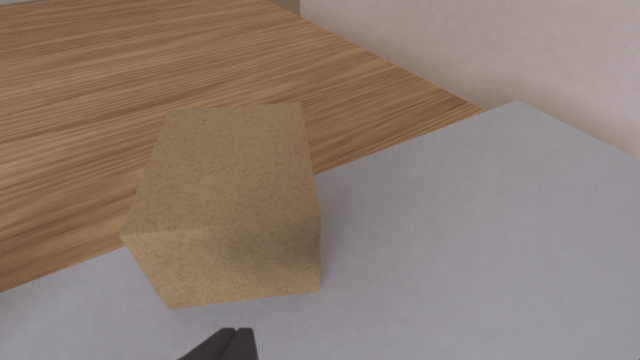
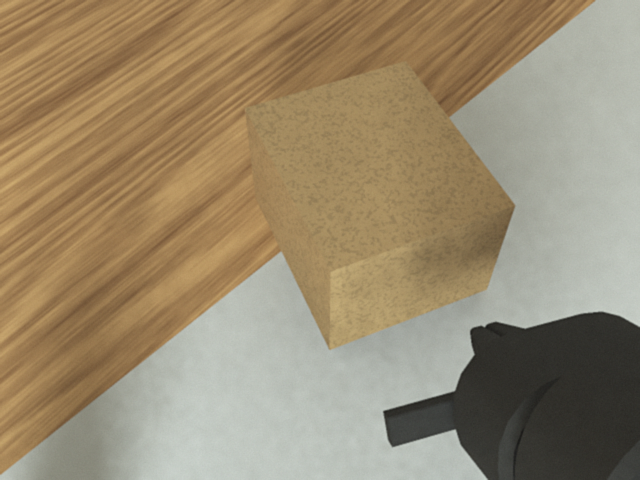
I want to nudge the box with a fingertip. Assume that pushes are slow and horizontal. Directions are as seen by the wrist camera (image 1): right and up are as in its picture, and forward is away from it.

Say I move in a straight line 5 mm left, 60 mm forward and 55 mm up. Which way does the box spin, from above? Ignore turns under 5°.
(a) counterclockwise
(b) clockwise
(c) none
a
